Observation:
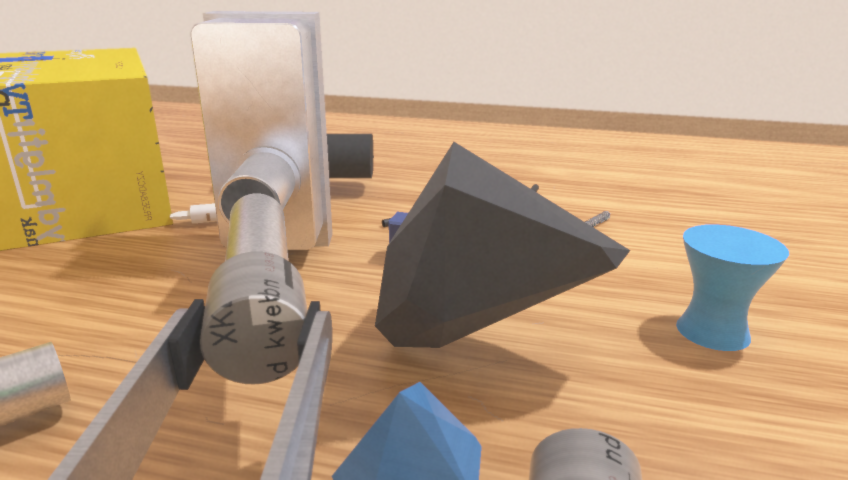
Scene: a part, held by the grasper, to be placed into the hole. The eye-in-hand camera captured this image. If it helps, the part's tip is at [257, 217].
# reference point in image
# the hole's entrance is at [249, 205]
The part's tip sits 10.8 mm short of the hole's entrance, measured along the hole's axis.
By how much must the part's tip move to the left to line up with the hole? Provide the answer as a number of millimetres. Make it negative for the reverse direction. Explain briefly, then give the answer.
Tip at [257, 217], hole at [249, 205]
Gap along the axis ≈ 10.8 mm
Pushed straight in, it lands at [264, 206]
Its miss has a component of 15.1 px to the right
Scale that way ≈ 2.7 px/mm
Offset = 15.1 / 2.7 = 5.6 mm
Answer: +5.6
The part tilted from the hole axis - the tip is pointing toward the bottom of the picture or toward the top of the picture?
Up
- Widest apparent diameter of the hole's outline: 57 px
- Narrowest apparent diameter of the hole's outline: 50 px
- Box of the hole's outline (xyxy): [221, 178, 276, 230]
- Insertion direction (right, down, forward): [-0.01, -0.41, 0.91]
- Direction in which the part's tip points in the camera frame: [-0.24, -0.42, 0.87]
